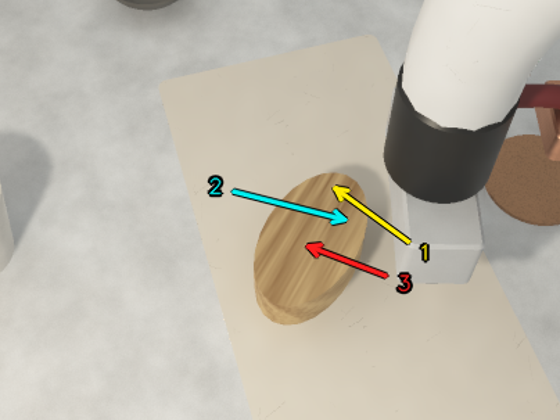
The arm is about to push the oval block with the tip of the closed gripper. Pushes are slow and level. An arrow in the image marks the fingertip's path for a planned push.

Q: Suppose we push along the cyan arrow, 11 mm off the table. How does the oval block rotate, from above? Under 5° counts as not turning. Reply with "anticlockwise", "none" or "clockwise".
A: clockwise

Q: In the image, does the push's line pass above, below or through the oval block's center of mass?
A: Above it

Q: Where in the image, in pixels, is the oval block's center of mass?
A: [310, 246]

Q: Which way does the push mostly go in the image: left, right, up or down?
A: right
